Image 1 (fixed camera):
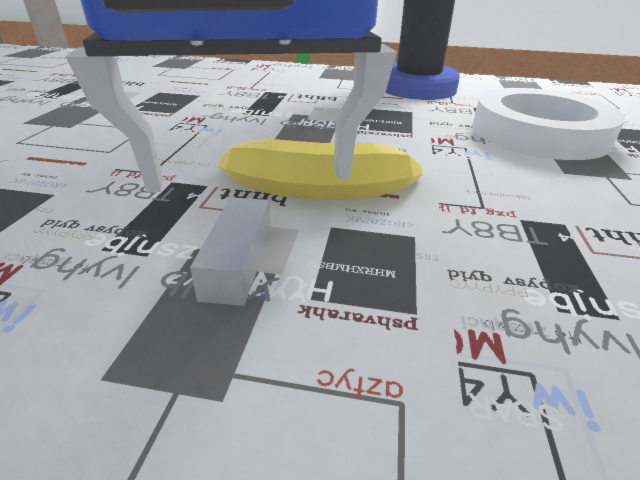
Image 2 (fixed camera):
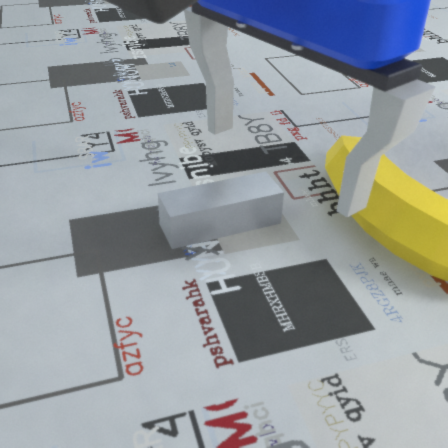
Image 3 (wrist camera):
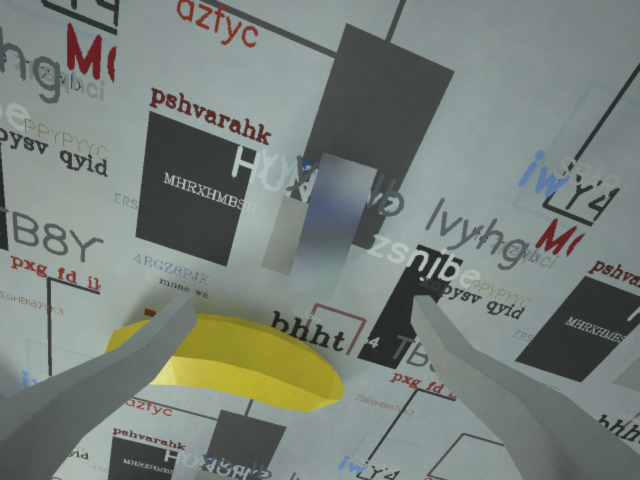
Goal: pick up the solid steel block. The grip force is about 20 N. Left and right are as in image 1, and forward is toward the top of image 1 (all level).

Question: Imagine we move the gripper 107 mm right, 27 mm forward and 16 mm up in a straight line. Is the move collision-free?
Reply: Yes
